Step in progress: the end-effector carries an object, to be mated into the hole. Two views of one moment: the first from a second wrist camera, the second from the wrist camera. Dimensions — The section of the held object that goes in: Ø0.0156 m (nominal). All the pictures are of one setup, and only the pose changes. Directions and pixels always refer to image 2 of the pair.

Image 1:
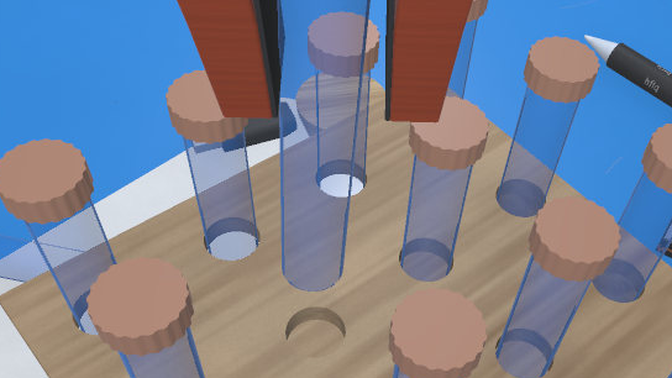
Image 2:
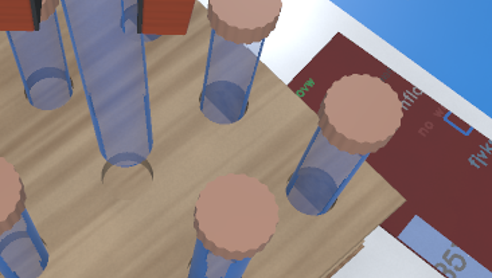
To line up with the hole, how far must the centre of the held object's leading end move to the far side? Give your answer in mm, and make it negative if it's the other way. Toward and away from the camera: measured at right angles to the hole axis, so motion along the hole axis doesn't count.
1.8
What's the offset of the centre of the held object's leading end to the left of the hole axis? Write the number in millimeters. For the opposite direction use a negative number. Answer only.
-0.3
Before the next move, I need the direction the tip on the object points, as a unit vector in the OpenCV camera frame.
[0.03, 0.38, 0.93]

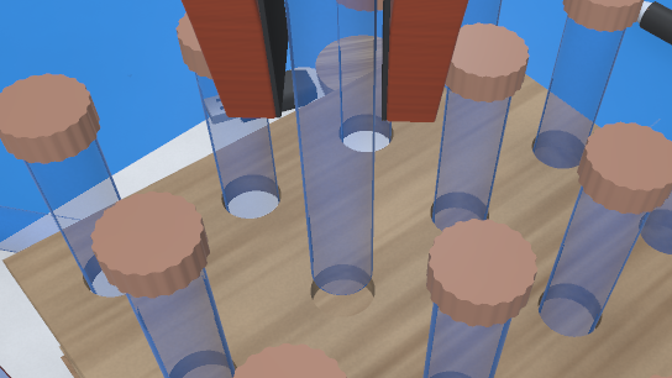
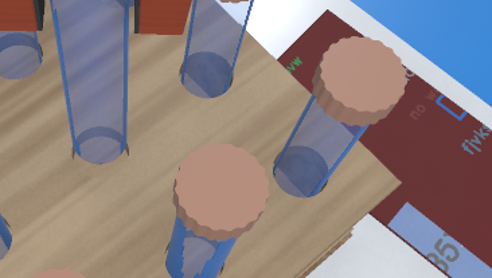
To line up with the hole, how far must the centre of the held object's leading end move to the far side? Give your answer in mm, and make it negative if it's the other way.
0.0
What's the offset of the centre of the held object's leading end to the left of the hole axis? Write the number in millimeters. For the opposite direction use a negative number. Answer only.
0.0
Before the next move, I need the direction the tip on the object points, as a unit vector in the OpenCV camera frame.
[-0.05, 0.36, 0.93]

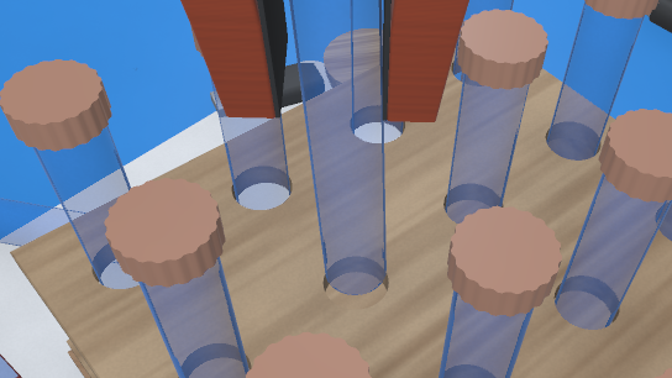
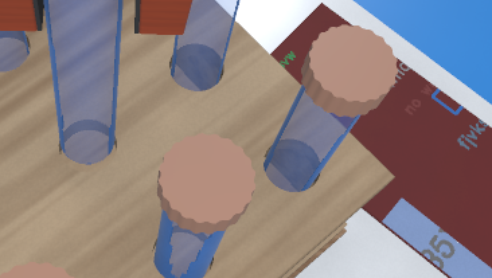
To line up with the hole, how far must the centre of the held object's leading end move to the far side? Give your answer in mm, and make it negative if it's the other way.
0.3
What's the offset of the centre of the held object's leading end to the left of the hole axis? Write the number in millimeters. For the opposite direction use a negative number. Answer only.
0.1
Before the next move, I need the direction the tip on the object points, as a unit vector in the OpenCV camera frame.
[-0.08, 0.36, 0.93]

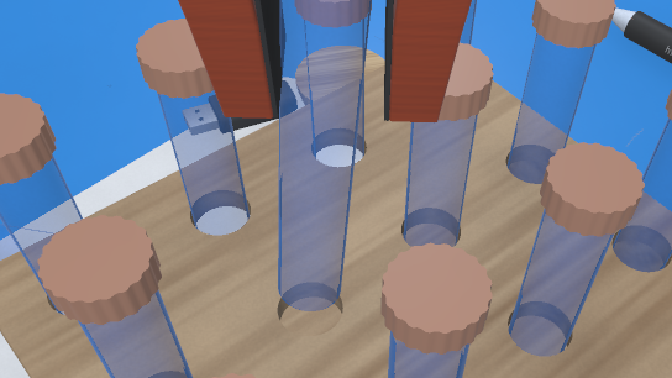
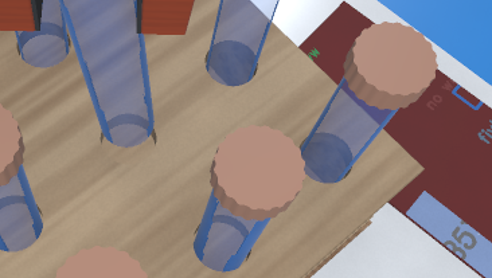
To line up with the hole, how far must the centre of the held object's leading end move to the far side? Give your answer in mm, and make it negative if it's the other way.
-0.5
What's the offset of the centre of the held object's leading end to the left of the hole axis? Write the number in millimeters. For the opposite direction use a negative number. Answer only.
0.4
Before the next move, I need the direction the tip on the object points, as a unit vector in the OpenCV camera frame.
[0.04, 0.28, 0.96]

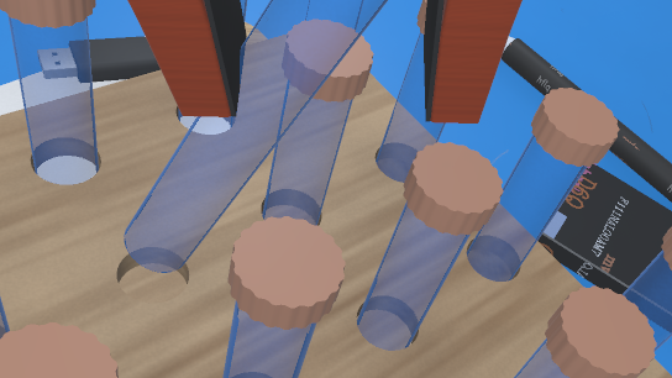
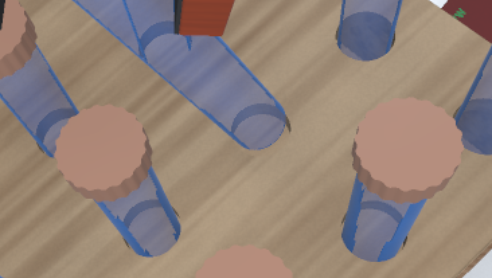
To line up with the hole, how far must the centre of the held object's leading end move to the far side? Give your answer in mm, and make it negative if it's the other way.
2.4
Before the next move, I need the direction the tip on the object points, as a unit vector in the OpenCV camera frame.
[0.51, 0.30, 0.81]
